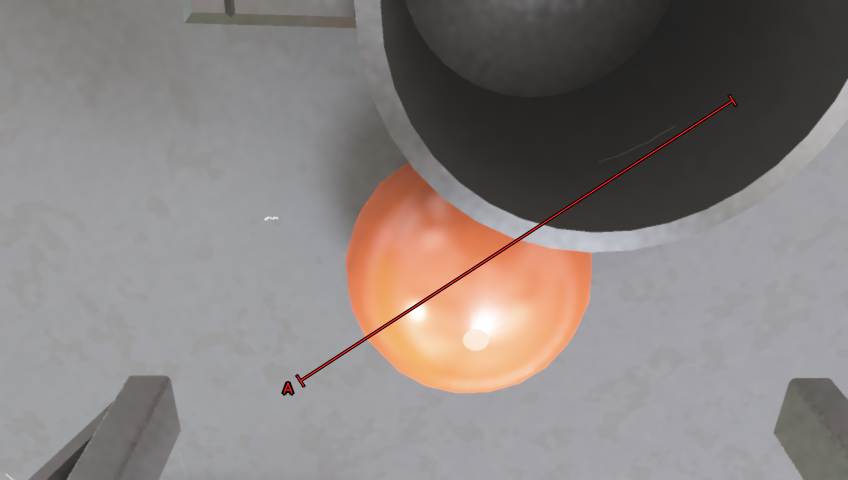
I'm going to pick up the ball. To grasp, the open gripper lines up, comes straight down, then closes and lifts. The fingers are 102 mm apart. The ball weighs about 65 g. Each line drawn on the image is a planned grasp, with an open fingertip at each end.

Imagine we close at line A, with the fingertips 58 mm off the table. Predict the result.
A finger hits the mug on the way in.

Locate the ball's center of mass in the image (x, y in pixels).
[467, 268]
